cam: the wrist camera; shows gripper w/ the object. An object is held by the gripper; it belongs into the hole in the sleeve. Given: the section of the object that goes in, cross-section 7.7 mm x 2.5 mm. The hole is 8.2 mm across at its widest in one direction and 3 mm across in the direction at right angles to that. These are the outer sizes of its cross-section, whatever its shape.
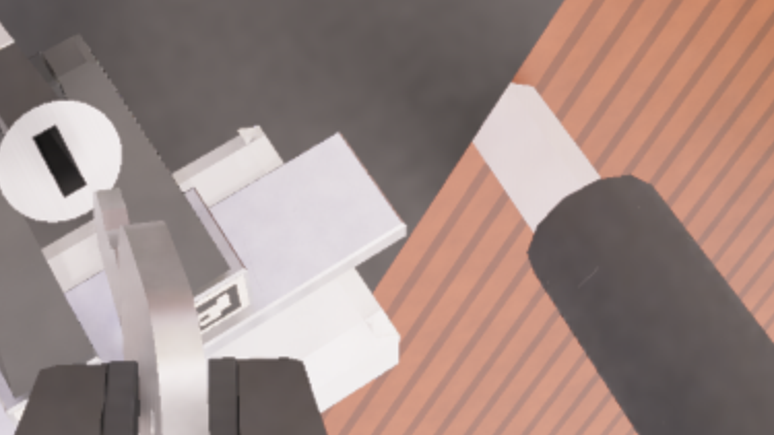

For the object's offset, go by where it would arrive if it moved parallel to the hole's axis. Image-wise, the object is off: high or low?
Low

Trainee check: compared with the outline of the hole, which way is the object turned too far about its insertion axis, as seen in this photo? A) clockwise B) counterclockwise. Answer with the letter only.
A

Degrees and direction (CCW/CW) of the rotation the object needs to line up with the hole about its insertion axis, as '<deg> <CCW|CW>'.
22 CCW

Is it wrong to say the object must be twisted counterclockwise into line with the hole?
No

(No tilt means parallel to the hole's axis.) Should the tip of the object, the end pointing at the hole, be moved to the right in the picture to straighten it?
No

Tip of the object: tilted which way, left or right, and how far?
8° to the right

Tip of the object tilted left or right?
Right

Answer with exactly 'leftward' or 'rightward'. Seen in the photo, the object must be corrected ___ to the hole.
leftward

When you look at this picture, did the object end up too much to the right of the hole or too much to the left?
right

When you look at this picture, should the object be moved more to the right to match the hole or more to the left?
left

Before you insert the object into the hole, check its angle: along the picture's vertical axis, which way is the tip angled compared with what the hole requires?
Up

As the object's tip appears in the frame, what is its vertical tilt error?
Tip tilted up

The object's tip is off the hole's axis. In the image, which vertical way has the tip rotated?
Up
